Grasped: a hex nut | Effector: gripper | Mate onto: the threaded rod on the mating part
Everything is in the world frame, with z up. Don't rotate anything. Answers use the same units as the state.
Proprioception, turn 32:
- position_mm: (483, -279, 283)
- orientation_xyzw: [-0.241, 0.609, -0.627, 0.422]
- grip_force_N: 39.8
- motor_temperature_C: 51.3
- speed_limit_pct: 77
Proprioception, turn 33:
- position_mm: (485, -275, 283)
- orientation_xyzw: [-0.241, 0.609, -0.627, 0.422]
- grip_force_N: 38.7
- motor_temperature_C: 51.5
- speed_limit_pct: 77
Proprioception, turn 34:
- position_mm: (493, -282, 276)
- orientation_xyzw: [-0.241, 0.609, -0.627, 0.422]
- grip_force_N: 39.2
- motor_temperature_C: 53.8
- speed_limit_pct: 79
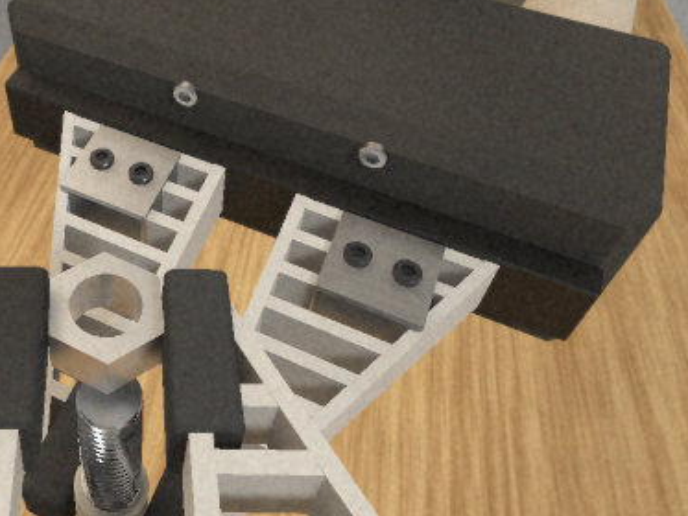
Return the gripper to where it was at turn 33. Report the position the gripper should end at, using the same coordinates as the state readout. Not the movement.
(485, -275, 283)
